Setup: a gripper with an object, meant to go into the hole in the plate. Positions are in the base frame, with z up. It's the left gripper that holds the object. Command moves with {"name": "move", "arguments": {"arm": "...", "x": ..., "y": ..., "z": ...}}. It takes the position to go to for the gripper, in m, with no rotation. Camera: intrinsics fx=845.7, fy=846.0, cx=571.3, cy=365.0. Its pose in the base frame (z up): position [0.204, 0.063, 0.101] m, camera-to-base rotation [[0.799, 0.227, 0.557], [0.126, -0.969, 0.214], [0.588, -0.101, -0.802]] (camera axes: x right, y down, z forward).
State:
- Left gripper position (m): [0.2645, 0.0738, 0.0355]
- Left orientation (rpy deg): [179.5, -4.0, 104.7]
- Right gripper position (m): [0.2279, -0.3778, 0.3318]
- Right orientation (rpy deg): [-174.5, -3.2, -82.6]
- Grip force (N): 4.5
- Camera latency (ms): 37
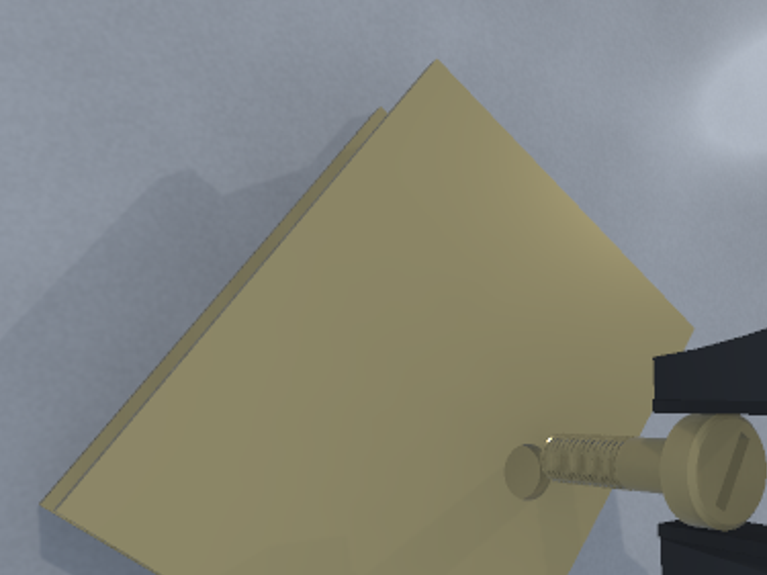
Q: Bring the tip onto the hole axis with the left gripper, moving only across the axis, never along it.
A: {"name": "move", "arguments": {"arm": "left", "x": 0.2616, "y": 0.0716, "z": 0.0355}}

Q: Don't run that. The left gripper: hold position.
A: {"name": "move", "arguments": {"arm": "left", "x": 0.2645, "y": 0.0738, "z": 0.0355}}
